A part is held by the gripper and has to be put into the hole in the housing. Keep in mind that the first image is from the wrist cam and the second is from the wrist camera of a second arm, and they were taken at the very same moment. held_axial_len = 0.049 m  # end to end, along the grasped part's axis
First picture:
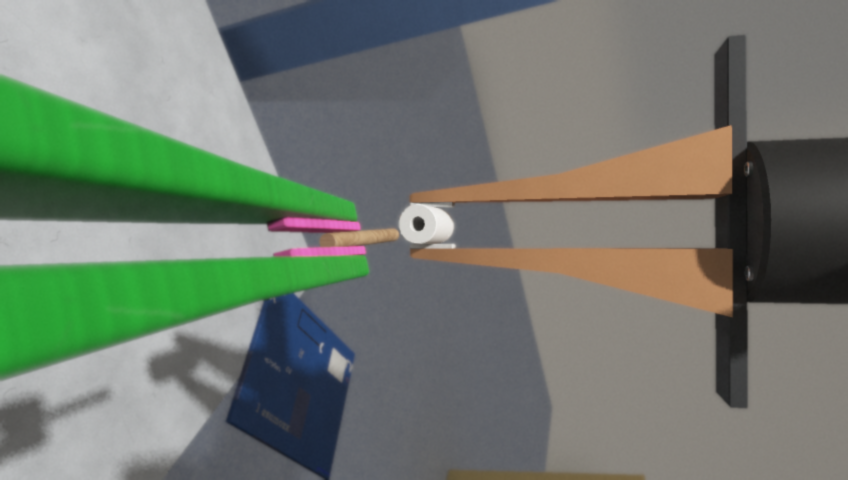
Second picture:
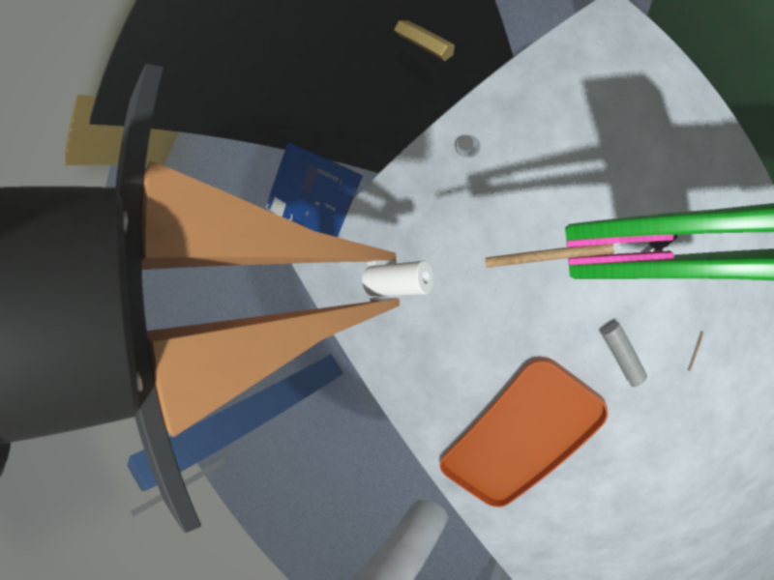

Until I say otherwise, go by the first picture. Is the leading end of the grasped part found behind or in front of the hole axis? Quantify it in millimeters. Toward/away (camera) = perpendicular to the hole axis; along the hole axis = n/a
behind, 0.4 mm
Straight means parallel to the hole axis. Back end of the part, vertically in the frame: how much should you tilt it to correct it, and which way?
2°, up
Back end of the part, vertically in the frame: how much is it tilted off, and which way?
2°, down
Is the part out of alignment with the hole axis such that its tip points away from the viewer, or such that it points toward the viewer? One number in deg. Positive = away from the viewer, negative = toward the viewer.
0
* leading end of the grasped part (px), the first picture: (392, 234)
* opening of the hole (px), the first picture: (417, 224)
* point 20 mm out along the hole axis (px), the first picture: (401, 222)
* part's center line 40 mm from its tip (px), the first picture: (342, 240)
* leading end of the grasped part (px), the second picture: (486, 262)
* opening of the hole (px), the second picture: (425, 277)
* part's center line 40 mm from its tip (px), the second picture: (589, 250)
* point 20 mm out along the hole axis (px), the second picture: (470, 274)
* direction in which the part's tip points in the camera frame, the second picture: [-0.82, 0.08, 0.57]
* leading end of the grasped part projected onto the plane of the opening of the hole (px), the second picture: (426, 267)
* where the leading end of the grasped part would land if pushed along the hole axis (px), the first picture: (415, 235)
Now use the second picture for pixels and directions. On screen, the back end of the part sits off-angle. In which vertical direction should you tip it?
Down
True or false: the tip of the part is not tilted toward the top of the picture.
True
